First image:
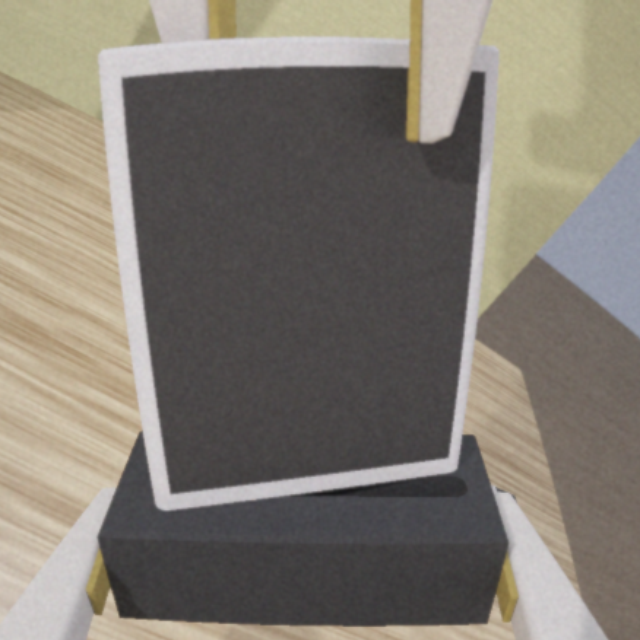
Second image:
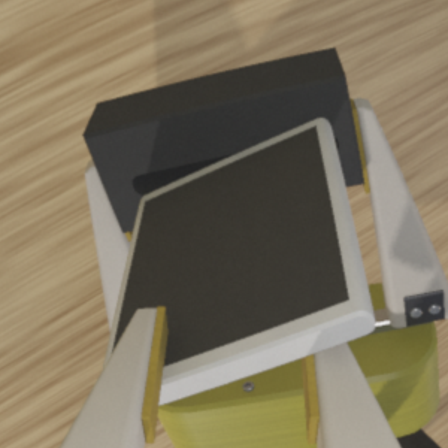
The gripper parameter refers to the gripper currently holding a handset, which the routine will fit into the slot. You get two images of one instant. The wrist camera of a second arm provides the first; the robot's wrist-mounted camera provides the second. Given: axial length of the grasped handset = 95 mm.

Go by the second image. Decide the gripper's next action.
Twist the handset 13° clockwise, as seen from its tail end. Then push it straight in.
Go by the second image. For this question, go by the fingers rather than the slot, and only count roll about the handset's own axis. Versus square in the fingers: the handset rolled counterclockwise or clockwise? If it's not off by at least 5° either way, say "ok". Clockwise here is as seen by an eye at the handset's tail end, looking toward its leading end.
Counterclockwise
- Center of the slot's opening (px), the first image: (312, 485)
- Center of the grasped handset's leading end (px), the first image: (311, 484)
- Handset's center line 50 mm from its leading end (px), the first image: (310, 276)
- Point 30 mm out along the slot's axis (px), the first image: (312, 369)
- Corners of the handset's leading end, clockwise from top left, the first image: (161, 495), (445, 458), (454, 472), (162, 511)
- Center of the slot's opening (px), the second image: (233, 164)
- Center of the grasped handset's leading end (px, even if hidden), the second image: (232, 165)
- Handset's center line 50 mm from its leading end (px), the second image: (229, 253)
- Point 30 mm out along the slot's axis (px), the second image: (232, 213)
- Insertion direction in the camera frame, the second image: [0.02, -0.61, 0.79]
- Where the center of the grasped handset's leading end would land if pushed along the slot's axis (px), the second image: (232, 165)
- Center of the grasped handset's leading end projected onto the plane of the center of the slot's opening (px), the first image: (311, 485)
